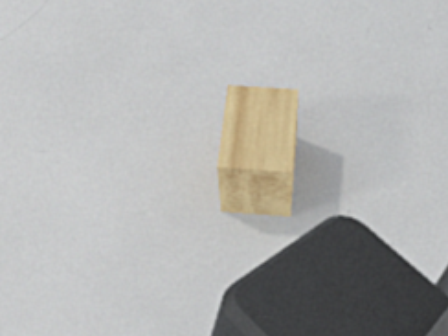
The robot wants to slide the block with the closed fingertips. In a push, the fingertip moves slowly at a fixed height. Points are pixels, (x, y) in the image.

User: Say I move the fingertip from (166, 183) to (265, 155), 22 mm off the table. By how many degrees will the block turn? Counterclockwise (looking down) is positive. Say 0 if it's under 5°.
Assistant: 49
